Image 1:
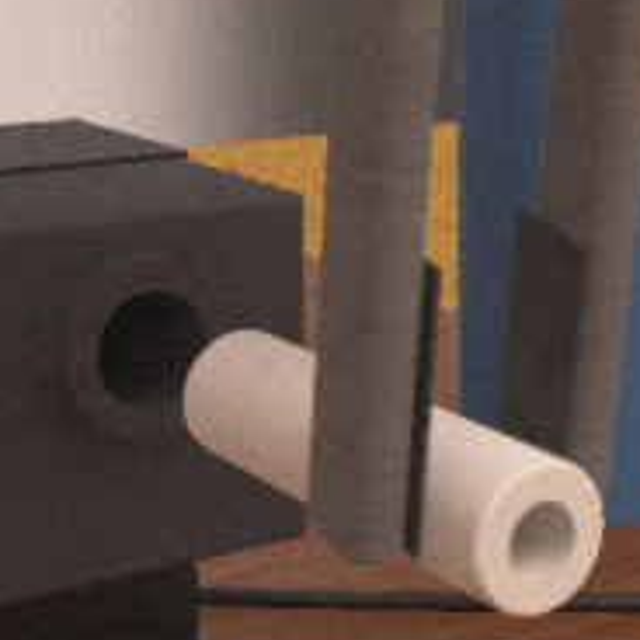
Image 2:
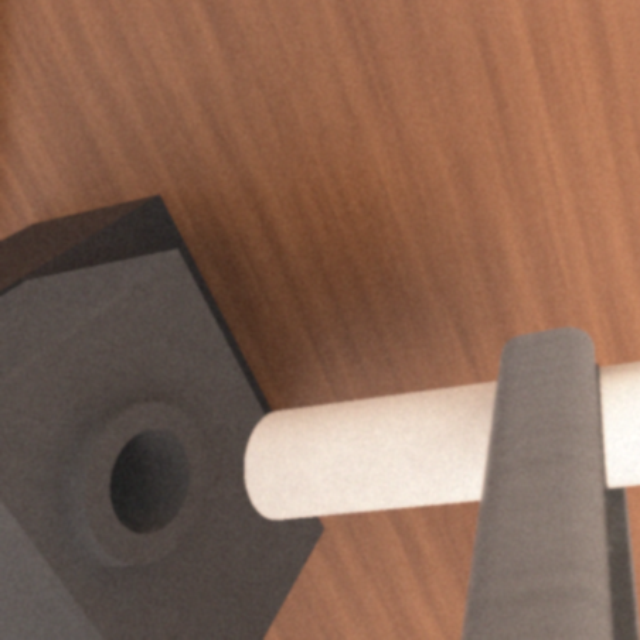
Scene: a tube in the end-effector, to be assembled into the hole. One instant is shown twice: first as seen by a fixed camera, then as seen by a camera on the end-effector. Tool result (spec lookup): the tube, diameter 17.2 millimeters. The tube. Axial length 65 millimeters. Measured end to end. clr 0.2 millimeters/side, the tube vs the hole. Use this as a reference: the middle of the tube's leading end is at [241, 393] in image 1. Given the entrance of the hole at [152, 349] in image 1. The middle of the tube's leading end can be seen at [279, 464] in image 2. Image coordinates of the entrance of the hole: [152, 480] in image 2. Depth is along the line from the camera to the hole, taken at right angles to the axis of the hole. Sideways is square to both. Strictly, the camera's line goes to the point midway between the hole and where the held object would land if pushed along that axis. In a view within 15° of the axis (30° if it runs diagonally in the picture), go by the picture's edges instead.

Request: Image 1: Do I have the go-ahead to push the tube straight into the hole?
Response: Yes. It's lined up and straight, so slide it straight in.
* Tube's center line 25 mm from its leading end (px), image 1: [340, 442]
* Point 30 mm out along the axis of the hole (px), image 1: [256, 399]
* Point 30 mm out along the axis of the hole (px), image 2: [300, 462]
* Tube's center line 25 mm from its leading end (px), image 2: [415, 448]
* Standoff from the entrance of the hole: 2.60 cm
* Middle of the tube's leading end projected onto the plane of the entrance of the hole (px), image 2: [152, 479]
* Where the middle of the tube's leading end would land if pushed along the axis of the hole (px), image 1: [153, 350]
